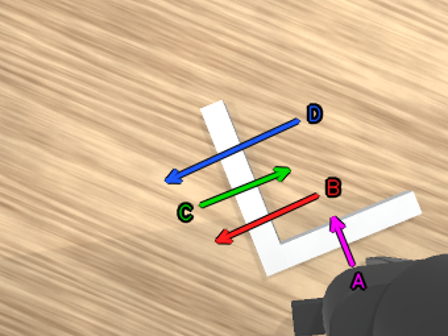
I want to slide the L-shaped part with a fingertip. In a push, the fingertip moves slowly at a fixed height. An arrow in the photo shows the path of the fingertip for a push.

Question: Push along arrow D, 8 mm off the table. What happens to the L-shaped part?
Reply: It slides, and turns counterclockwise by about 40° (seen from above).
